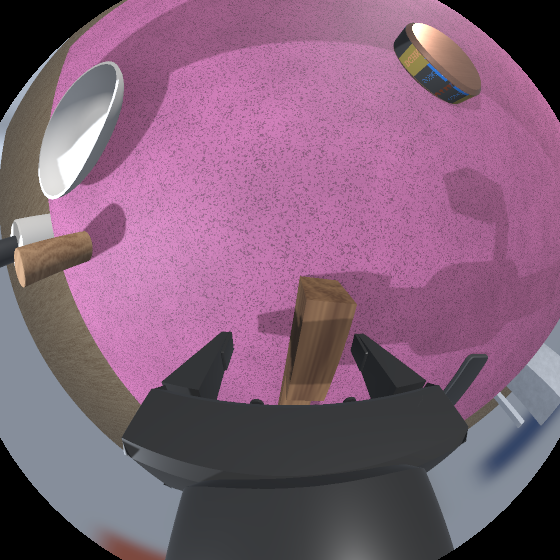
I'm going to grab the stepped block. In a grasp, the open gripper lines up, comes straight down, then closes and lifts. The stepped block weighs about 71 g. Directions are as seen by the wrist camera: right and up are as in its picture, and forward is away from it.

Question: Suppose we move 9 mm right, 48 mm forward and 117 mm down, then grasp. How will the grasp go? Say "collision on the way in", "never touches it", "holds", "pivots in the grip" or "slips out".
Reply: holds
